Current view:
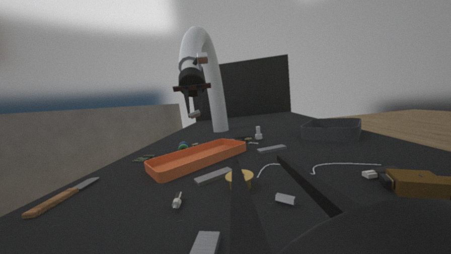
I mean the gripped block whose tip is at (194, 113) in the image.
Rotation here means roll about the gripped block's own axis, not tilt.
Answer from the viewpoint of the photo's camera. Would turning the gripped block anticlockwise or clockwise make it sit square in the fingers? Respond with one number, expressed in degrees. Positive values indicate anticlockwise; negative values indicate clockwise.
-16

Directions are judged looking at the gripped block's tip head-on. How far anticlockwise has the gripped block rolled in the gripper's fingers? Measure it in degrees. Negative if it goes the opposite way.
16

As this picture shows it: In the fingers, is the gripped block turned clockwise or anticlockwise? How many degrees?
anticlockwise, 16°
